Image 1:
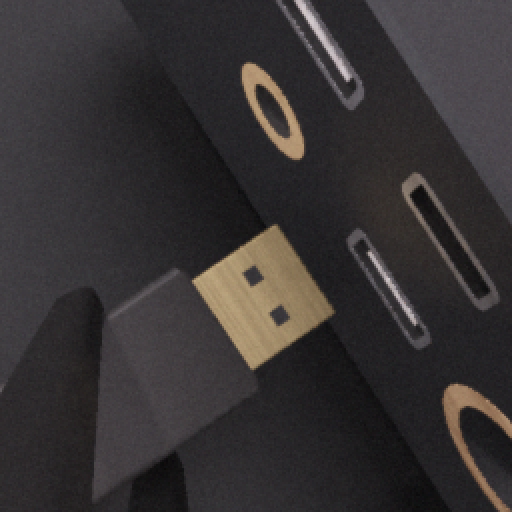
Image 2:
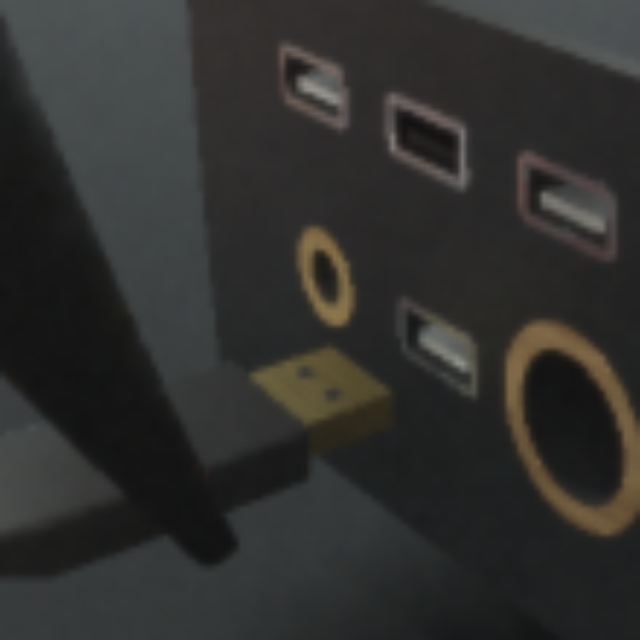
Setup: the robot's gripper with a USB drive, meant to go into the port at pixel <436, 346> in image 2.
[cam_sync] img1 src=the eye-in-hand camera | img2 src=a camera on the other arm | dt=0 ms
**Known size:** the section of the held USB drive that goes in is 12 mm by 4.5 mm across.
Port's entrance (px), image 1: [388, 289]
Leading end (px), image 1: [302, 270]
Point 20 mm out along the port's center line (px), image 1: [238, 385]
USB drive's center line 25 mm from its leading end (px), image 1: [121, 394]
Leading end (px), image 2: [362, 385]
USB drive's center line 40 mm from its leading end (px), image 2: [35, 502]
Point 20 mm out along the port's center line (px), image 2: [274, 401]
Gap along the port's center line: 5.3 mm
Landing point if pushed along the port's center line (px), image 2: [403, 371]
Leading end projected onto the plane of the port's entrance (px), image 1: [340, 246]

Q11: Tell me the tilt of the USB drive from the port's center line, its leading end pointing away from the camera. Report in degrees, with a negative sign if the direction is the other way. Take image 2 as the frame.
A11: 2

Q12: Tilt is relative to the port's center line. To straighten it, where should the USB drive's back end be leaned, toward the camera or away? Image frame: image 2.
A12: It should be leaned away from the camera.

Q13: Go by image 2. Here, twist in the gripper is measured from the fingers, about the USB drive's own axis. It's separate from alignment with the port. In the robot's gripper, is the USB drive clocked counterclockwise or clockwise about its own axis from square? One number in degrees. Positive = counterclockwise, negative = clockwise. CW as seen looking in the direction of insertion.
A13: 21

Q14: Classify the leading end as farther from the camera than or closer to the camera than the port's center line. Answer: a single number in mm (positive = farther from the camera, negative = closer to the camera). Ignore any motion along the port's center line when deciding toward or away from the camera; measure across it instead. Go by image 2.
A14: 9.2

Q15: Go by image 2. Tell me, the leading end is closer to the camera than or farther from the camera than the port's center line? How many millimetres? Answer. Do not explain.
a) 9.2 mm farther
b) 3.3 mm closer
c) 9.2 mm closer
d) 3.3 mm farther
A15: a

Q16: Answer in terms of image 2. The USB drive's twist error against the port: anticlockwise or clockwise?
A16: The twist error is clockwise.

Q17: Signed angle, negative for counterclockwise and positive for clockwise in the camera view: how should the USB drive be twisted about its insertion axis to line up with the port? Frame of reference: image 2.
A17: -6°

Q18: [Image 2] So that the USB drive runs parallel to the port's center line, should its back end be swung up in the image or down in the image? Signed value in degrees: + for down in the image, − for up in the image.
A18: -1

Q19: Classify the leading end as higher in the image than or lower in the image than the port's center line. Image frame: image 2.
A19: Lower

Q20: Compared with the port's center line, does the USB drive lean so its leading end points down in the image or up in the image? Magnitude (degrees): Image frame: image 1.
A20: Up, 2°
